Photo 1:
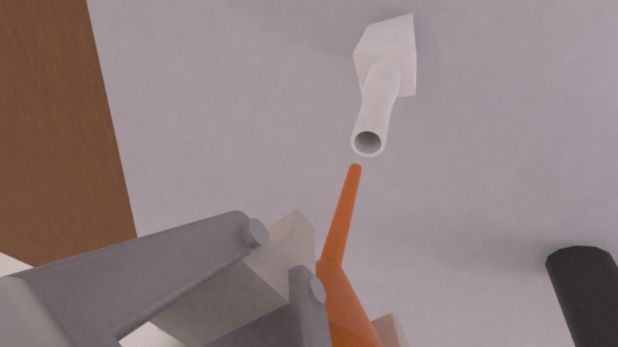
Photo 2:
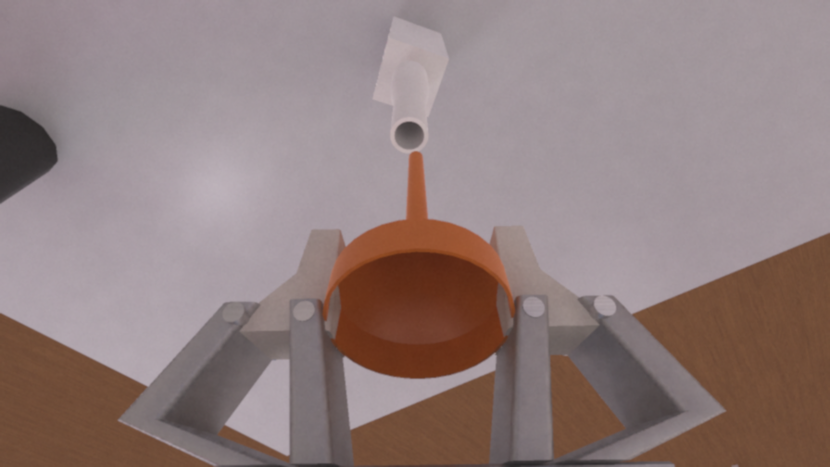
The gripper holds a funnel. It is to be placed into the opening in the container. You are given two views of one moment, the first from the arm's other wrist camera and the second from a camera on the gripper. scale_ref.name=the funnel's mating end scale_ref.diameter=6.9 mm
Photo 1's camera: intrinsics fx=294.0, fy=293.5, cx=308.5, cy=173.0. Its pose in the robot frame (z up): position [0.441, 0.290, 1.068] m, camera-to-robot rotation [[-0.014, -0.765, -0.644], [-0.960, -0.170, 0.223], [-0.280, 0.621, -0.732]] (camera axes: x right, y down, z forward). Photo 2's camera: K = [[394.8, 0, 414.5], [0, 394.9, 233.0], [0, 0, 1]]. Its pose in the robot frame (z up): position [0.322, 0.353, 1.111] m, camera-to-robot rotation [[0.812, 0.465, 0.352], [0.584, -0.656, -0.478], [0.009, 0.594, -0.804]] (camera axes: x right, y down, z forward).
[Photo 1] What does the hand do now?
Shift the funnel 2 mm right. Then slide it straight in.
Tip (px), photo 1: [355, 168]
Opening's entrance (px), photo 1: [367, 142]
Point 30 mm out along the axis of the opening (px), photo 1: [357, 182]
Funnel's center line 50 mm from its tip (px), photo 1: [328, 271]
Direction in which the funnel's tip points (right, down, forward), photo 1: [0.28, -0.62, 0.73]
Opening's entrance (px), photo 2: [409, 135]
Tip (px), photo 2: [415, 157]
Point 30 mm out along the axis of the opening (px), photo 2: [409, 167]
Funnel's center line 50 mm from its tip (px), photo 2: [417, 234]
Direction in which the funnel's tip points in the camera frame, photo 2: [-0.01, -0.59, 0.80]
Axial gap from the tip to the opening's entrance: 23 mm
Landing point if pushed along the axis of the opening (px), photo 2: [415, 134]
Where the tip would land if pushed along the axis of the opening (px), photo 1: [363, 139]
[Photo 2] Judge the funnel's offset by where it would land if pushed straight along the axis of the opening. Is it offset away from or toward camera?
Toward
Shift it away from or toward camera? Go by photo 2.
Away
